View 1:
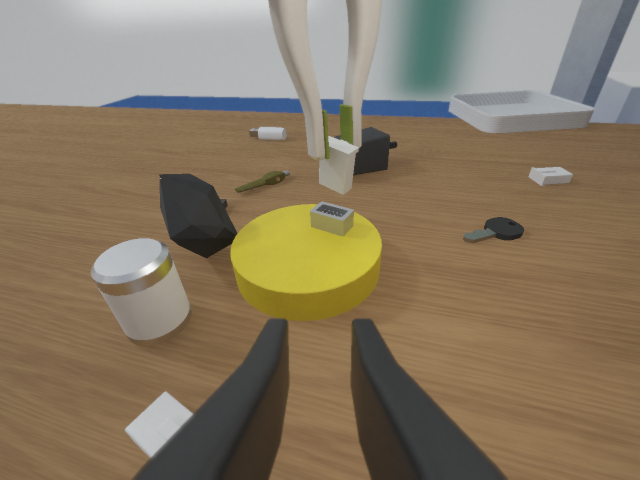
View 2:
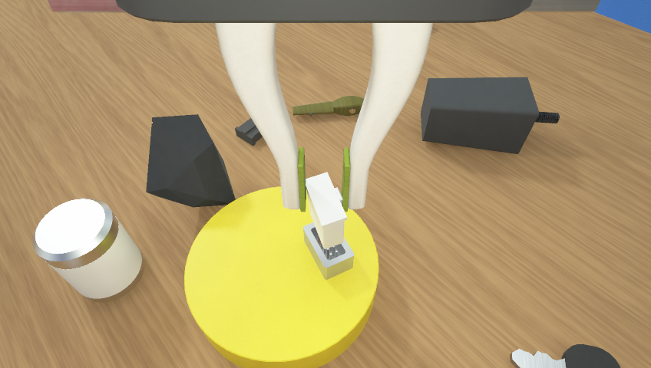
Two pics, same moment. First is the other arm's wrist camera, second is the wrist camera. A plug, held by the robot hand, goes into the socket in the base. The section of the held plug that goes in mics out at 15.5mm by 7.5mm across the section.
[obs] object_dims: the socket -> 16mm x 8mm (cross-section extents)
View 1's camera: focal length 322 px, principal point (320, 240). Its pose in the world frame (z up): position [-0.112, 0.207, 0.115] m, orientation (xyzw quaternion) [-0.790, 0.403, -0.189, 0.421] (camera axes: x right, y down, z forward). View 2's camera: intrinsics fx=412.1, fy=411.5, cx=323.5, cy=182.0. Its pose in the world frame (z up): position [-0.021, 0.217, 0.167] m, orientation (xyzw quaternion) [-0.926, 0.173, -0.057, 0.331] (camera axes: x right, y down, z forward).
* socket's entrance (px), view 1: (331, 210)
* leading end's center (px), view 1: (334, 186)
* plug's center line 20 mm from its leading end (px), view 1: (337, 149)
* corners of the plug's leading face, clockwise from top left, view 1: (318, 183), (327, 177), (352, 188), (343, 195)
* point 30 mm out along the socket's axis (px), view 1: (330, 156)
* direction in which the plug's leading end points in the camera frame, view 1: [-0.03, 0.72, 0.69]
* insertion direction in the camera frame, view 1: [0.04, 0.82, 0.57]
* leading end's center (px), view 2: (326, 227)
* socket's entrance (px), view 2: (327, 240)
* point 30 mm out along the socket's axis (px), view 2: (327, 193)
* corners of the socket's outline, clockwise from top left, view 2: (310, 229), (327, 221), (346, 252), (327, 261)
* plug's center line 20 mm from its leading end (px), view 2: (324, 201)
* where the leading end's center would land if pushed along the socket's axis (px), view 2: (326, 249)
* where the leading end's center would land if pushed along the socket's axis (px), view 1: (335, 214)
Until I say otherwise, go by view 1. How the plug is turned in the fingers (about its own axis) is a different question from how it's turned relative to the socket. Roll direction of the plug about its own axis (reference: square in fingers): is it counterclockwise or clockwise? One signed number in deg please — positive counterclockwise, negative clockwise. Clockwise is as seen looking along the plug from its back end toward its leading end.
20
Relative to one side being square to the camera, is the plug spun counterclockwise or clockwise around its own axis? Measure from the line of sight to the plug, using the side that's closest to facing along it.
clockwise
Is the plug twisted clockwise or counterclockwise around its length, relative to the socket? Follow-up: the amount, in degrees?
clockwise, 6°
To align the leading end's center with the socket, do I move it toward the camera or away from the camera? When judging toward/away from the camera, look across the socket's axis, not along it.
away
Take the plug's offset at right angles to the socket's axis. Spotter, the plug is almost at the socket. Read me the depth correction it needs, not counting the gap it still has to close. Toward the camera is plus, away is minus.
-4 mm
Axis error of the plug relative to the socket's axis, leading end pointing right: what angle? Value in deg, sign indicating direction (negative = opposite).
-4
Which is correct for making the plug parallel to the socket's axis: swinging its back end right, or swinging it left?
left
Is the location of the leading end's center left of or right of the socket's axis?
right
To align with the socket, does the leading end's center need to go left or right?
left
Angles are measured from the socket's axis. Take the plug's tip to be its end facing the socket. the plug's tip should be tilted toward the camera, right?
yes
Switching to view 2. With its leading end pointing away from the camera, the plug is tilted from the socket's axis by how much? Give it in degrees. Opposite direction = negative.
10
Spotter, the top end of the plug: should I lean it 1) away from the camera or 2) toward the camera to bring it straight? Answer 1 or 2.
1
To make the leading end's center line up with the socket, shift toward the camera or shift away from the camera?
away
